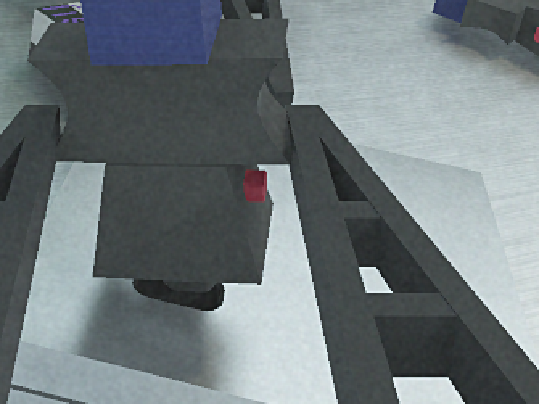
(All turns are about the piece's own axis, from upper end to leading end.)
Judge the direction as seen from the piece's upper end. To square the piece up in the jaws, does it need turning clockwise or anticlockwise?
Anticlockwise

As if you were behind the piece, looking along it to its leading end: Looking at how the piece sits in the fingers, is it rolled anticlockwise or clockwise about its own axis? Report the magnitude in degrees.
Clockwise, 11°
